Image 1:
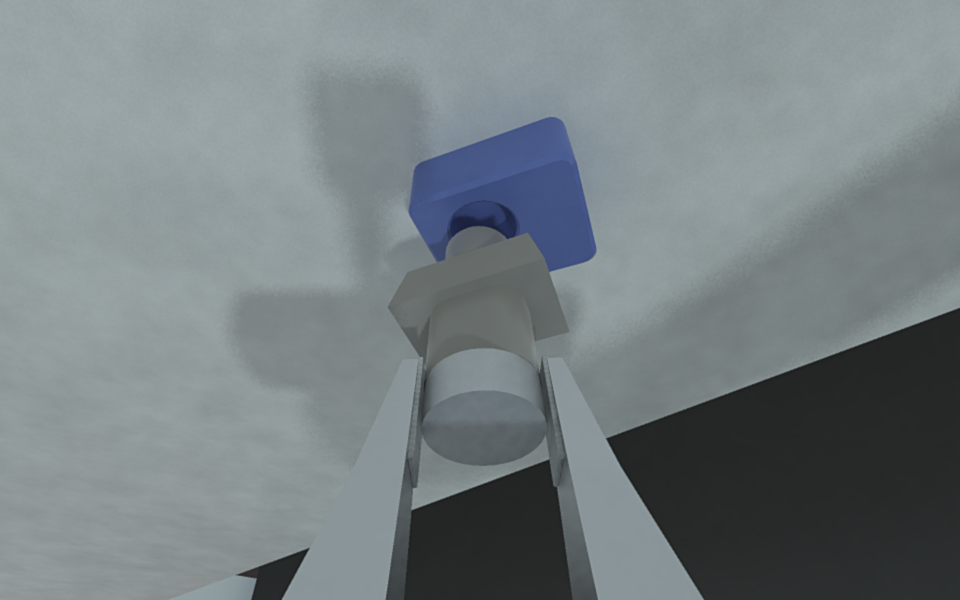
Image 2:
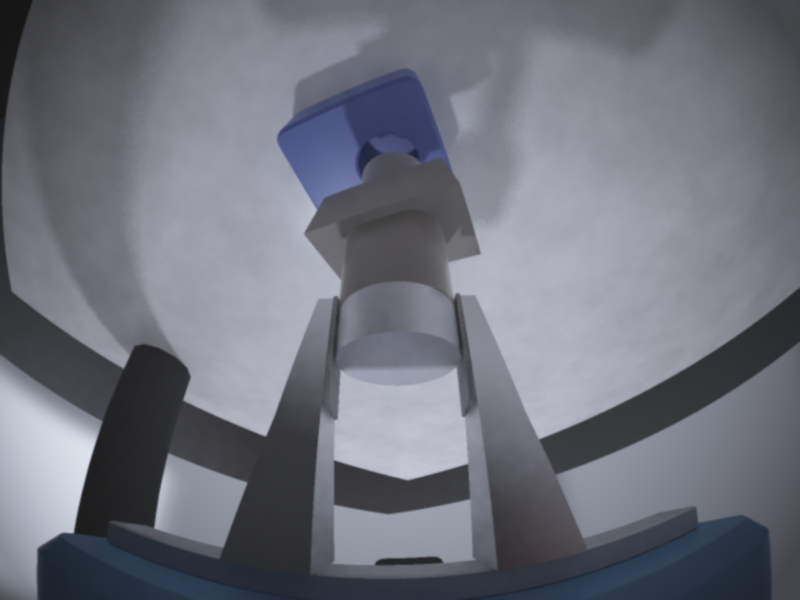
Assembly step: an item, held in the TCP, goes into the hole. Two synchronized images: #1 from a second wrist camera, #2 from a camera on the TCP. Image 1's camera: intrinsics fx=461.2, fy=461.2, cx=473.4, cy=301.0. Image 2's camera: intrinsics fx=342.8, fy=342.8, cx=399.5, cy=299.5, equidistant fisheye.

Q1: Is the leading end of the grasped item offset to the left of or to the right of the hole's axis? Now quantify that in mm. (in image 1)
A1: left, 2.1 mm
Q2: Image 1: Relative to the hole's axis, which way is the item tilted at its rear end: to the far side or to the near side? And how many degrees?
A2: near side, 8.5°
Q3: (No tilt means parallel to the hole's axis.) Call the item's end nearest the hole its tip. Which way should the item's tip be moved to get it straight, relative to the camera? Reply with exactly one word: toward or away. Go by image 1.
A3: toward
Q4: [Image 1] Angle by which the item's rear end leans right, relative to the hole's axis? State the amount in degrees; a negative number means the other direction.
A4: -0.1
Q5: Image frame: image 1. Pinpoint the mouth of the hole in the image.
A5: (483, 231)
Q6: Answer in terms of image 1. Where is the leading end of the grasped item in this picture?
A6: (478, 253)
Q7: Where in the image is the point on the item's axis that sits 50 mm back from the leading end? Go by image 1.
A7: (481, 355)
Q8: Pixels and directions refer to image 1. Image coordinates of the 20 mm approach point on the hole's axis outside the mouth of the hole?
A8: (485, 267)
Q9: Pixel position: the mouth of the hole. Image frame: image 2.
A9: (388, 163)
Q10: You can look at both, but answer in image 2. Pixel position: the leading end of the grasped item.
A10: (394, 177)
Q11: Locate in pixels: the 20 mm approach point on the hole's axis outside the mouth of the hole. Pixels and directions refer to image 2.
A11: (388, 185)
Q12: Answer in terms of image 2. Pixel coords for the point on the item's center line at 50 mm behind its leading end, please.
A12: (396, 281)
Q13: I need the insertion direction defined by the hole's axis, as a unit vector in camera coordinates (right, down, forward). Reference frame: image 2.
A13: [-0.02, -0.71, 0.70]
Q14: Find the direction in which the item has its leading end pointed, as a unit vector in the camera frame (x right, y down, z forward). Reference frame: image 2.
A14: [-0.02, -0.81, 0.59]
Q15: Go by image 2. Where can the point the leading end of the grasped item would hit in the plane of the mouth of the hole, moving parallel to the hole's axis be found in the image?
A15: (394, 163)
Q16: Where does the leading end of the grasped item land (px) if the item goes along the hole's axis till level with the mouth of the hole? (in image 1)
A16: (477, 230)
